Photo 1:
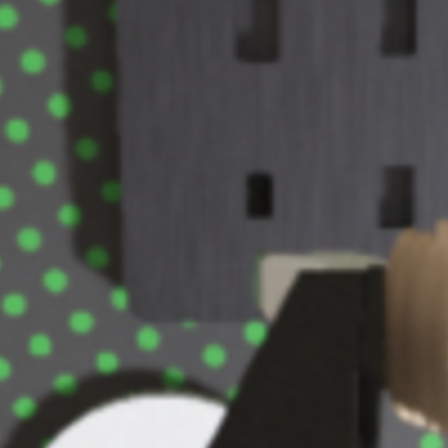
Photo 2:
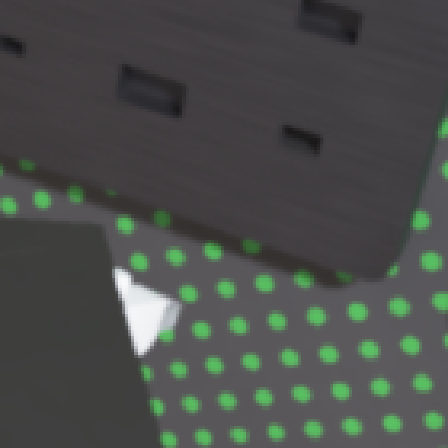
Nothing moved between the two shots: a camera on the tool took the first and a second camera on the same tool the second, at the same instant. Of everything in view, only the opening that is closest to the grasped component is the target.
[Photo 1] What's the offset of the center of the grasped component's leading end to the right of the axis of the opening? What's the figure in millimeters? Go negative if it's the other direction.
2.9
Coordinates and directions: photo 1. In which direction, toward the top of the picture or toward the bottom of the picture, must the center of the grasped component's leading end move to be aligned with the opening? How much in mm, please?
0.6 mm up
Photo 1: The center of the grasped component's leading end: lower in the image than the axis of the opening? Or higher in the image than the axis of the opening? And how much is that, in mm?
0.6 mm lower
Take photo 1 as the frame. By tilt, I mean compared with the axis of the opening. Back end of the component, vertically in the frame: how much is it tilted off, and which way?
3°, up
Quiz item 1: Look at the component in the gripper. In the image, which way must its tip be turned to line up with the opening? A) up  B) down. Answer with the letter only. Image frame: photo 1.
A
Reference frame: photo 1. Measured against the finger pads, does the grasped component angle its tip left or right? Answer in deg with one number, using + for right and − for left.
-27
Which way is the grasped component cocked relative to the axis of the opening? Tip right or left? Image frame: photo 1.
left
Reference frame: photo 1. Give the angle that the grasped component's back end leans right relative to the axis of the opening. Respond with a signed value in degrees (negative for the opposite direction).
23
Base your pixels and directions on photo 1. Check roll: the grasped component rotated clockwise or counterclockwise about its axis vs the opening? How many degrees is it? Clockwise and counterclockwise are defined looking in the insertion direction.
2 degrees clockwise
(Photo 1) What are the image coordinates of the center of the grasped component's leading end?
(264, 277)
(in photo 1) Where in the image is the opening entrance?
(259, 196)
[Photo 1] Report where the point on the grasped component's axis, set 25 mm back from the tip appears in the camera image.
(344, 303)
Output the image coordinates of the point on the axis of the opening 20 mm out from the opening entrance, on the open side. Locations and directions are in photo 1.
(254, 216)
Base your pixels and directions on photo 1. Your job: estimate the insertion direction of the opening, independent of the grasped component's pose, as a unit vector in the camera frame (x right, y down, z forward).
[-0.07, -0.24, 0.97]
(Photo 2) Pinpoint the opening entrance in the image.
(299, 140)
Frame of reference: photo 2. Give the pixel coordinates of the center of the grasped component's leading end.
(158, 305)
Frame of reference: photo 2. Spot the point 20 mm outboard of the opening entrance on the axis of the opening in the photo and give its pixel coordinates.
(259, 189)
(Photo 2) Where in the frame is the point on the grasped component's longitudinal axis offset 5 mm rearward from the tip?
(145, 308)
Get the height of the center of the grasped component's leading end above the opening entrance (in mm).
64.4
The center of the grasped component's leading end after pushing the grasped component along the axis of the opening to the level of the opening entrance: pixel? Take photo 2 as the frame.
(306, 126)
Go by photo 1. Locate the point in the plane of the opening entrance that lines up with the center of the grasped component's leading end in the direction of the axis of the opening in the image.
(277, 199)
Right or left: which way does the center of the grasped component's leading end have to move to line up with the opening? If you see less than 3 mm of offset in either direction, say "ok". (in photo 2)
ok
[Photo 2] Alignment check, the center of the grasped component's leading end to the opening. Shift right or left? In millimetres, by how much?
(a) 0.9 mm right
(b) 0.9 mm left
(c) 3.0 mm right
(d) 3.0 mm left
b
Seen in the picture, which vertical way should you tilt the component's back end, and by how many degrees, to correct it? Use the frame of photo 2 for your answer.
Down, 23°
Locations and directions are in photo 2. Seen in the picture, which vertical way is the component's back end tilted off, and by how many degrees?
Up, 23°
